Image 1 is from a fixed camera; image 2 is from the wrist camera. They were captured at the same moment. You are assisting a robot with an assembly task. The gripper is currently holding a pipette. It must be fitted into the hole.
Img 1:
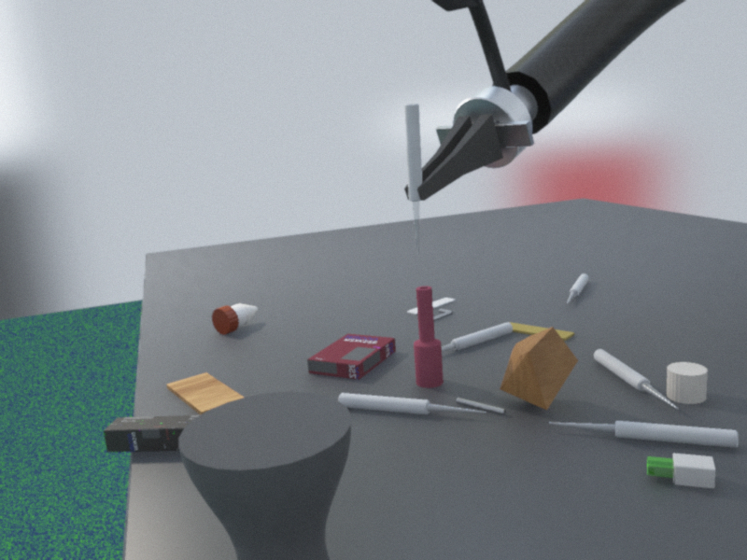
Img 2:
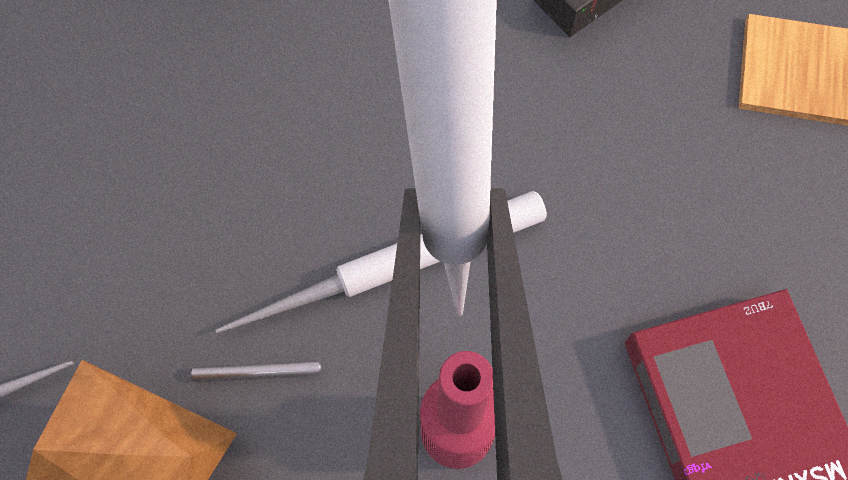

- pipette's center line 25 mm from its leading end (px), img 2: (457, 275)
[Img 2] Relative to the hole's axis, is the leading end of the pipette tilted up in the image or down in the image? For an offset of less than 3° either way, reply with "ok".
ok
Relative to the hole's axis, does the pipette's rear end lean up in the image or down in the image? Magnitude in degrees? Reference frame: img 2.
1.2° up
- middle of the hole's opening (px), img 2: (466, 377)
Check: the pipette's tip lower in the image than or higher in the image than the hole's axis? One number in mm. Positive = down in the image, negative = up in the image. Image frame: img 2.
-7.8
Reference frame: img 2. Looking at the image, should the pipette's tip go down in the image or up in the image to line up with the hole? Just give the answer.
down
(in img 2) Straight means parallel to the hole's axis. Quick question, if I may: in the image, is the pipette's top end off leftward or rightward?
It is off 2.6° leftward.
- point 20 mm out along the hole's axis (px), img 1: (422, 265)
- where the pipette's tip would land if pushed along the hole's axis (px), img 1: (420, 290)
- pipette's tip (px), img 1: (418, 254)
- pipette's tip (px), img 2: (459, 313)
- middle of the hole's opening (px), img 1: (423, 287)
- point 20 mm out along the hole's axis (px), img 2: (469, 359)
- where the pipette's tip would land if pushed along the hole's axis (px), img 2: (456, 347)
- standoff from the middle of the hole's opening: 31.4 mm
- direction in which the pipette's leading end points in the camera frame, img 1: [0.06, 0.96, 0.28]
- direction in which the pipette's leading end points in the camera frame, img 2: [0.05, 0.37, 0.93]
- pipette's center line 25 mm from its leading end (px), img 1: (416, 225)
